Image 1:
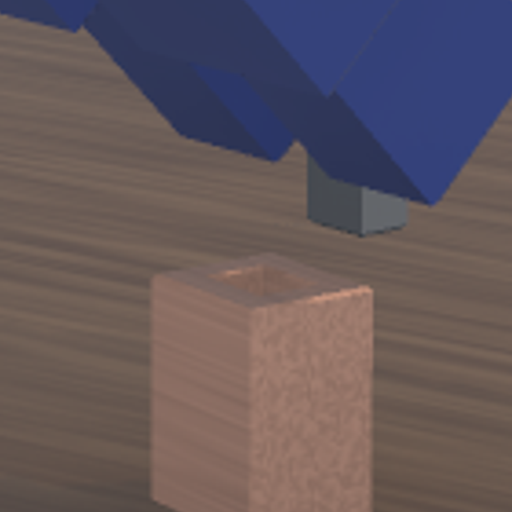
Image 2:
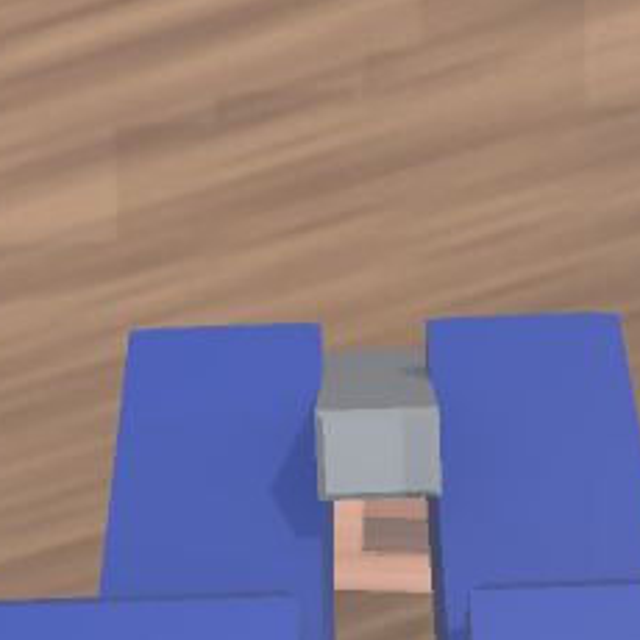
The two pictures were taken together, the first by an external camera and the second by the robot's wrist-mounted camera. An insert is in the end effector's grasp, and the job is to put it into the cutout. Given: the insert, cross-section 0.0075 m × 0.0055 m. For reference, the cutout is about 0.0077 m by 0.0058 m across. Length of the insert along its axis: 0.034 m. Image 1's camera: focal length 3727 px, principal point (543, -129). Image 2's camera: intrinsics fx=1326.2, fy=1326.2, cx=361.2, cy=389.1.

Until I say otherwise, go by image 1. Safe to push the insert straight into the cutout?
No. Twist the insert 4.1 deg clockwise, as seen from its rear end. Move the insert 8.5 mm to the left and 10.2 mm toward the viewer. Then slide it straight in.
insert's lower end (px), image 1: (357, 226)
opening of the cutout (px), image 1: (261, 280)
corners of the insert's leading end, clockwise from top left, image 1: (315, 223), (353, 216), (399, 229), (362, 237)
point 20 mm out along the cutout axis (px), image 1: (263, 56)
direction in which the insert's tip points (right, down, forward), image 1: [-0.02, 0.99, 0.15]
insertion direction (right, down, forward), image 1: [-0.02, 0.99, 0.15]
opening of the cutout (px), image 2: (406, 521)
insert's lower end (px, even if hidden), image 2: (375, 380)
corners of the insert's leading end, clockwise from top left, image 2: (336, 355), (412, 352), (413, 404), (338, 407)
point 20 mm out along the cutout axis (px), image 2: (414, 586)
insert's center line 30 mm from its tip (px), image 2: (377, 442)
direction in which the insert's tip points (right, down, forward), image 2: [0.01, -0.14, 0.99]
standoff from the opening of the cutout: 2.2 mm
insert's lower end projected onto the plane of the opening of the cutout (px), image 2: (375, 376)
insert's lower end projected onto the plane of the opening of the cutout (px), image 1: (357, 250)
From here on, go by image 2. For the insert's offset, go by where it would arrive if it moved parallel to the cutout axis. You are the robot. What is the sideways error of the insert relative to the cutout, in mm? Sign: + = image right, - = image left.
-2.8 mm
